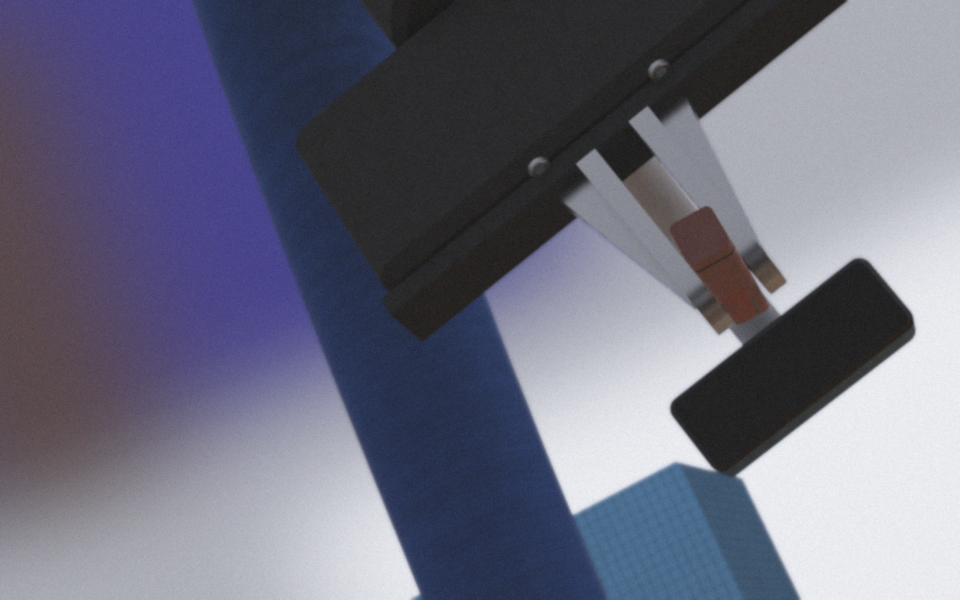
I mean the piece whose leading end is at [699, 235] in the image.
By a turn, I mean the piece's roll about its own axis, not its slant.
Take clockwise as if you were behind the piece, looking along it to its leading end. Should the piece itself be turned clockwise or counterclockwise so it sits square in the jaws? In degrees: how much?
clockwise, 10°

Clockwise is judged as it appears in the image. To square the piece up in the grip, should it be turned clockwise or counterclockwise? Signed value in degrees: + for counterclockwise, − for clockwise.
10
